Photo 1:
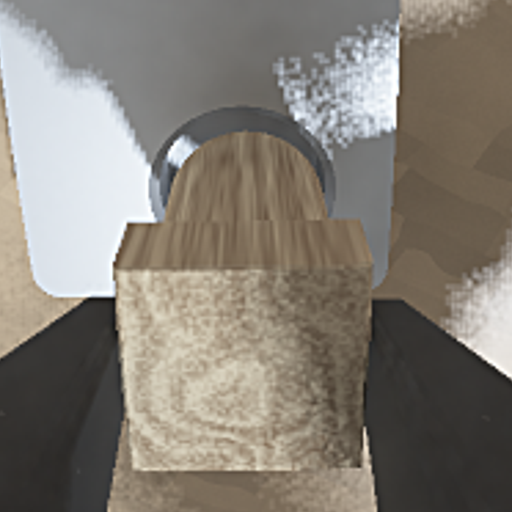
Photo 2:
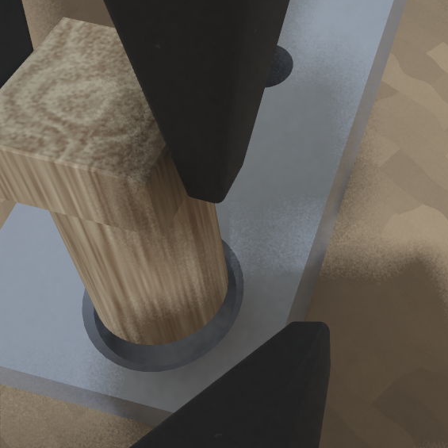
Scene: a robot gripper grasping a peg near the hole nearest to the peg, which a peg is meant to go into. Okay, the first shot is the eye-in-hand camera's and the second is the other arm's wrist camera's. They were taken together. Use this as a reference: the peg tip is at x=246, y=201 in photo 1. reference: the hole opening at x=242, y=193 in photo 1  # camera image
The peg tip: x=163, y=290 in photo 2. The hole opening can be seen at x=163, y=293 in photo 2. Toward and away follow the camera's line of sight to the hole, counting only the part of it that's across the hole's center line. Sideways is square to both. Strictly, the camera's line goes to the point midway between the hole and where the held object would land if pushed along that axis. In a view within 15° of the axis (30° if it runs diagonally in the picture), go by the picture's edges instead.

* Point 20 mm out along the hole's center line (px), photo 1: x=241, y=246
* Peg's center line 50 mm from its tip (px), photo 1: x=245, y=327
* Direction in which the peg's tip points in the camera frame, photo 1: [0.04, -0.26, 0.96]
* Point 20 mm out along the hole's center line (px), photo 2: x=142, y=255
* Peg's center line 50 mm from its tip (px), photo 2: x=117, y=144
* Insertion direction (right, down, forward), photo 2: [-0.02, 0.54, 0.84]
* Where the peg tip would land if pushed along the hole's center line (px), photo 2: x=166, y=295
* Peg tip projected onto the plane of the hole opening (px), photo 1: x=246, y=194
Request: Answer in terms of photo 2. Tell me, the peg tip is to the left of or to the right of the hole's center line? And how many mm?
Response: Right, 0.3 mm
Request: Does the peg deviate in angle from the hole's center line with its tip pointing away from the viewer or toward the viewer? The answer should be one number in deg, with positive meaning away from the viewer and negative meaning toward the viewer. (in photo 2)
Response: -5
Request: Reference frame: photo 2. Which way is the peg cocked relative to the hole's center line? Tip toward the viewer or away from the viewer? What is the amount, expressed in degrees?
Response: Toward, 5°
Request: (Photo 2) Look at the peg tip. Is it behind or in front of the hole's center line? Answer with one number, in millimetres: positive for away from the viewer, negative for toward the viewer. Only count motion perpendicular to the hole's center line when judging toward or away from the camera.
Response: -0.8
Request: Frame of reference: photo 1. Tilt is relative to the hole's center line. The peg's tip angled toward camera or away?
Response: away
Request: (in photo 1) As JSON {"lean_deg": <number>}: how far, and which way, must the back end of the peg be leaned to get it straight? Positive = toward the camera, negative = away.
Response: {"lean_deg": -8}
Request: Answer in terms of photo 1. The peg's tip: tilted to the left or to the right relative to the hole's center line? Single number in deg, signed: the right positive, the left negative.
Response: 0
